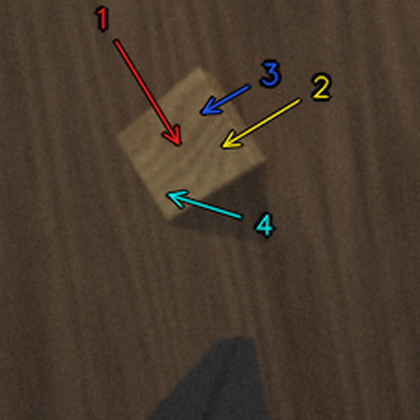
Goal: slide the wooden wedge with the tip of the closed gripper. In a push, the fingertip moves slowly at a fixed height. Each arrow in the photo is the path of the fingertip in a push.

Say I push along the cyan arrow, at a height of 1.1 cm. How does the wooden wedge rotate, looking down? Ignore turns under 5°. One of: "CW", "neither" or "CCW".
CW
